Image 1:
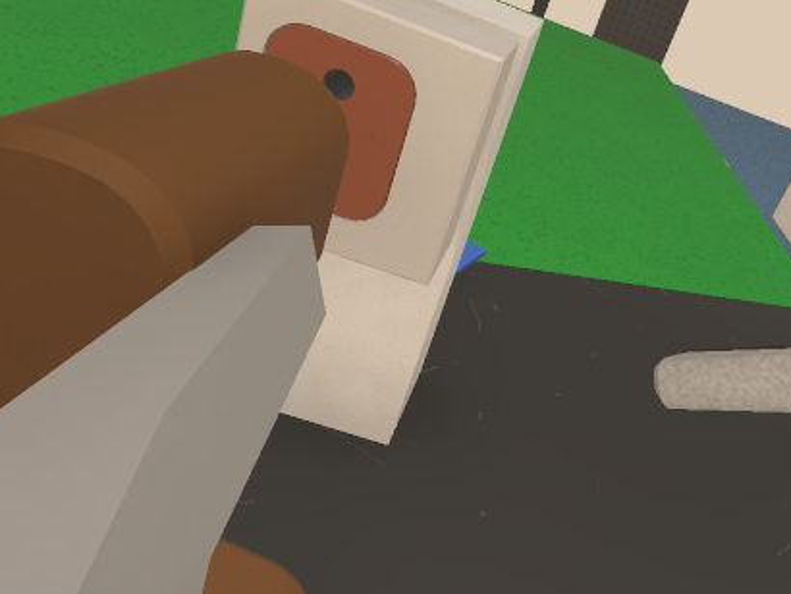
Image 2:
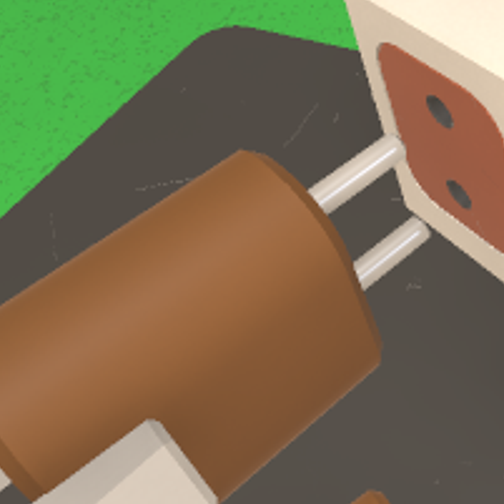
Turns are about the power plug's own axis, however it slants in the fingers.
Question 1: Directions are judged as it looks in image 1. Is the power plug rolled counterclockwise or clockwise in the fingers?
Clockwise
